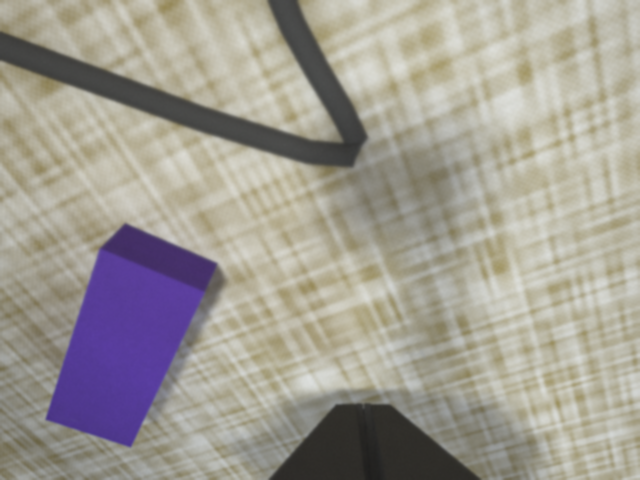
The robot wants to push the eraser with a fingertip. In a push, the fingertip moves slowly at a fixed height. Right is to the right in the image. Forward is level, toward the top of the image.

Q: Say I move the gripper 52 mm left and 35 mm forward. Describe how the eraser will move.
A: It slides, and turns counterclockwise by about 30° (seen from above).
